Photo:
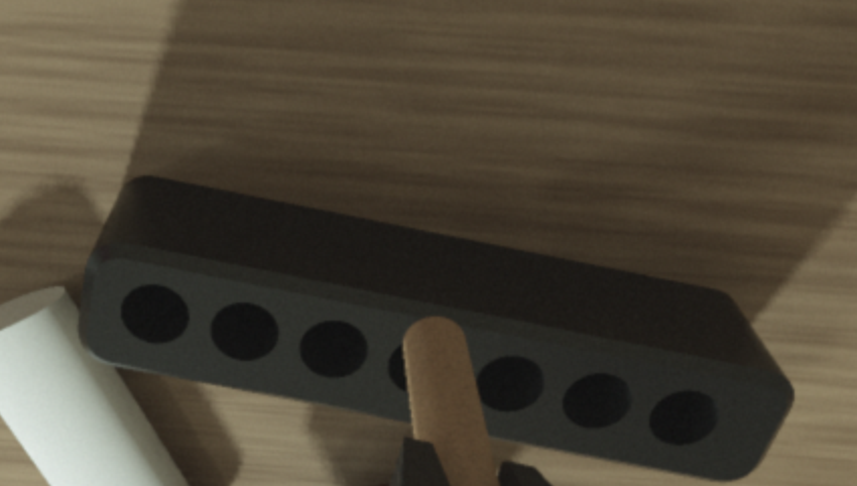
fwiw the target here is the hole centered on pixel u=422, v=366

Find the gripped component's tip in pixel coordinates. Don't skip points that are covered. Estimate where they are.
(434, 342)
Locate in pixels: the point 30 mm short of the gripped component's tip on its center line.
(453, 454)
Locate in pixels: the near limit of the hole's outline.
(417, 338)
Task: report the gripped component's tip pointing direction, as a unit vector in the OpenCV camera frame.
[0.06, -0.44, 0.90]
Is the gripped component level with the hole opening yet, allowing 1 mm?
no
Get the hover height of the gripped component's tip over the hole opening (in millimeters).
7.2 mm
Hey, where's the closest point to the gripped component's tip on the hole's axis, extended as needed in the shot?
(425, 391)
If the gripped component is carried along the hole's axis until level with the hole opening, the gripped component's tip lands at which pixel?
(430, 319)
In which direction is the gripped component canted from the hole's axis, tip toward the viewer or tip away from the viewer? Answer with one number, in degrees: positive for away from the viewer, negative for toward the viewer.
2
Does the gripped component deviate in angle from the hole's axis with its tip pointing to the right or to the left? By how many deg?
left, 1°
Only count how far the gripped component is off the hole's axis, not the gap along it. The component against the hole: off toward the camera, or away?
toward the camera
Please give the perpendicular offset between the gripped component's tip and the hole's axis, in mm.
9.7 mm
